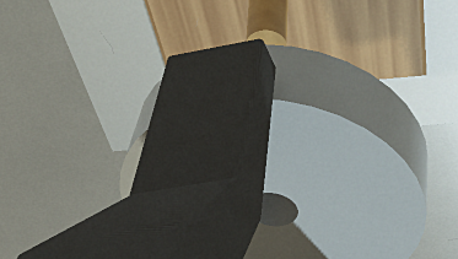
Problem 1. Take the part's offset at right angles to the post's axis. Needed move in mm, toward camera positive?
-1 mm
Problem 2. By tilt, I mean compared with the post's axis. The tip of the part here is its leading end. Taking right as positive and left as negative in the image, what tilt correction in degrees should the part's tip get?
-6°
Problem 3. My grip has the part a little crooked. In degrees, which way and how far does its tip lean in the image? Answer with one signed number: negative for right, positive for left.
-6°
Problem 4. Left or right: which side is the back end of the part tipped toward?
Left
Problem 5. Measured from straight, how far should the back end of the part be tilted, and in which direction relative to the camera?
2°, away from the camera
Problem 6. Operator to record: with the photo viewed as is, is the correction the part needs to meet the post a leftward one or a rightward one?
Leftward
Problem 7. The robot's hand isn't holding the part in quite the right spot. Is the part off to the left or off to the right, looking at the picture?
It's off to the right.
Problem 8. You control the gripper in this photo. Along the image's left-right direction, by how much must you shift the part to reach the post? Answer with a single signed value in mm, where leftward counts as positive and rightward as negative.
+3 mm
